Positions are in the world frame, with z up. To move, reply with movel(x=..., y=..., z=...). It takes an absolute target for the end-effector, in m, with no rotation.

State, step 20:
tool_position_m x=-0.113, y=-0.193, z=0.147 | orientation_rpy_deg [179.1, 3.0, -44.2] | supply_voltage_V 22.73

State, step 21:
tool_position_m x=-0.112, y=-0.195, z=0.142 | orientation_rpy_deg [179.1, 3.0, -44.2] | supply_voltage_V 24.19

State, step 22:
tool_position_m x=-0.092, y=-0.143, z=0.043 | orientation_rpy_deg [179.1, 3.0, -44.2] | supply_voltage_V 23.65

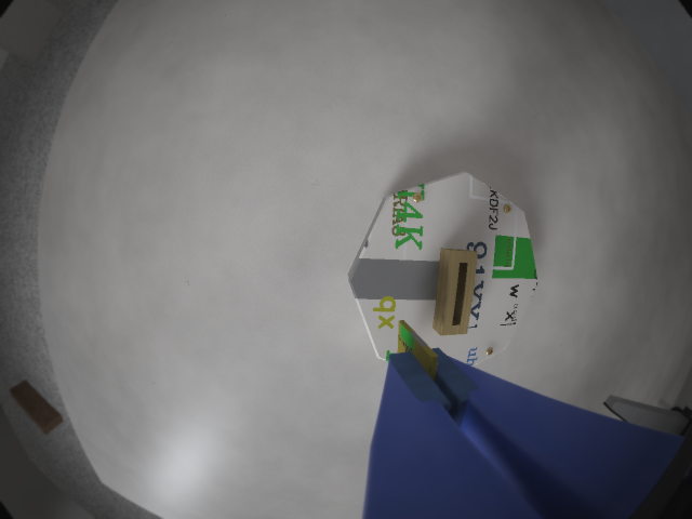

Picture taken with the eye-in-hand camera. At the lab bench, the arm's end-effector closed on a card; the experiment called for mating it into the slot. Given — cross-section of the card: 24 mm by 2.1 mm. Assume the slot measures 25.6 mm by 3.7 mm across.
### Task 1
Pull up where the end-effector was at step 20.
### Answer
x=-0.113, y=-0.193, z=0.147

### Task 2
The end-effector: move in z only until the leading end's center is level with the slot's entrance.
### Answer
movel(x=-0.092, y=-0.143, z=0.043)

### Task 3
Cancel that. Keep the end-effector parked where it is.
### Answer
movel(x=-0.092, y=-0.143, z=0.043)
